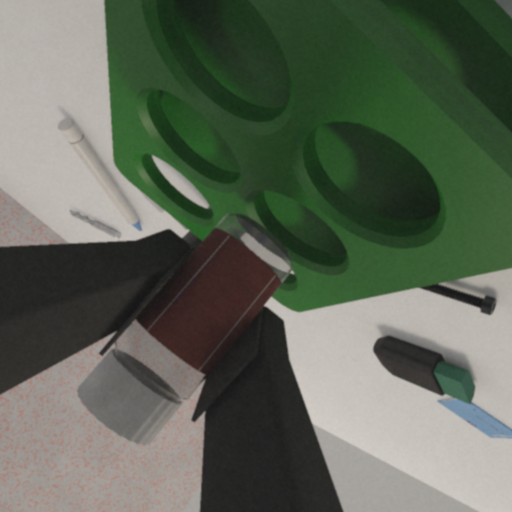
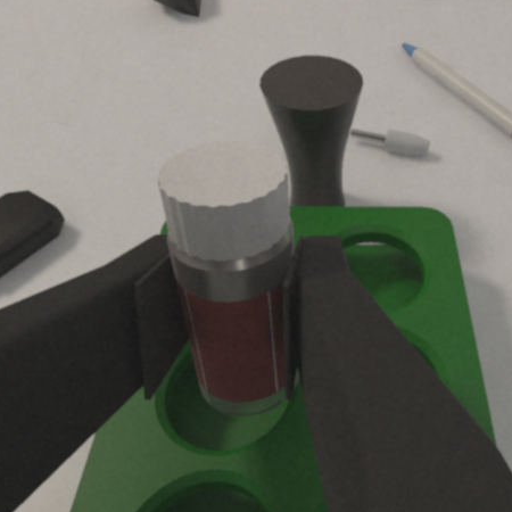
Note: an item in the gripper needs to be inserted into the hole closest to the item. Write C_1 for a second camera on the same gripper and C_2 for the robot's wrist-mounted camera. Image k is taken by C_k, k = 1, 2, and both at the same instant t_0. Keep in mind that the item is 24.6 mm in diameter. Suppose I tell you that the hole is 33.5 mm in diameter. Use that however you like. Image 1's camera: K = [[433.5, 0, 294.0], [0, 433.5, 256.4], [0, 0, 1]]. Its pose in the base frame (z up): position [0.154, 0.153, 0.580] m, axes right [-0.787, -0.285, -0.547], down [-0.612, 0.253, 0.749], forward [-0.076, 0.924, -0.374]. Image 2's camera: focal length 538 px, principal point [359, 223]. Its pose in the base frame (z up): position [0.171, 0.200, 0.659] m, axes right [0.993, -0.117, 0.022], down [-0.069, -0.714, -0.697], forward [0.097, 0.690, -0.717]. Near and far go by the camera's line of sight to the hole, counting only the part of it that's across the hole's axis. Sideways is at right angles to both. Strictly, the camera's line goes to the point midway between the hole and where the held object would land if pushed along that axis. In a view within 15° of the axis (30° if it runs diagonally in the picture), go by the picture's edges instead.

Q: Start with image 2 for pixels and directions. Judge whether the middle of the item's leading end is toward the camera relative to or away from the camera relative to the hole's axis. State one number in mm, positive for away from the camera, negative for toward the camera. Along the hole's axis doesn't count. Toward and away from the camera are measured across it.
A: -5

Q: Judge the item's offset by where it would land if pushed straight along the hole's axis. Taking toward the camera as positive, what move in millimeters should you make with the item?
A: -5 mm

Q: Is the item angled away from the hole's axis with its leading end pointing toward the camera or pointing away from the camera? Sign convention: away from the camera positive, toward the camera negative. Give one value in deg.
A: -8

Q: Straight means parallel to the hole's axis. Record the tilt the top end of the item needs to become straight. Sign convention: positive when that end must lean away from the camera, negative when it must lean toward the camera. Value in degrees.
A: -8°
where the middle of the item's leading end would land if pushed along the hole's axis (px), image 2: [254, 393]
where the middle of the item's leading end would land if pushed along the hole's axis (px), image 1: [279, 217]
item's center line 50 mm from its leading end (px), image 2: [229, 217]
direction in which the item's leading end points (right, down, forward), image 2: [-0.04, 0.80, 0.60]
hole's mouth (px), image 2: [227, 384]
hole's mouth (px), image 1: [295, 235]
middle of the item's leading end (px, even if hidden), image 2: [250, 377]
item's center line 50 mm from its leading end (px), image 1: [143, 380]
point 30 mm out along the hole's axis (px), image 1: [236, 314]
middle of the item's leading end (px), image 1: [263, 237]

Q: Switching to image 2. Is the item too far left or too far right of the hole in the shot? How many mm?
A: Right, 6 mm
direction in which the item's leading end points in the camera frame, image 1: [0.61, -0.76, 0.23]
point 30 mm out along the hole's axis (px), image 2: [207, 320]
